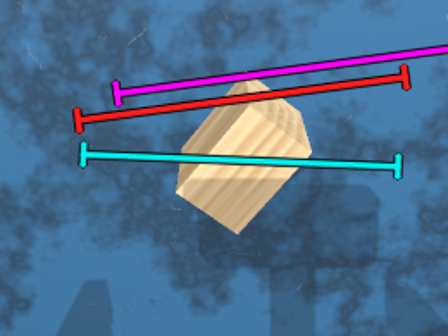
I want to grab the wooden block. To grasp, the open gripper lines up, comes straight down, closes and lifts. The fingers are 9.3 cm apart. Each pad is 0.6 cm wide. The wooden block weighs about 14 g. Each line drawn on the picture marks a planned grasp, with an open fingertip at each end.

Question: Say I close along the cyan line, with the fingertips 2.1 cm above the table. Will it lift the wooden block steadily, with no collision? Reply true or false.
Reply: true
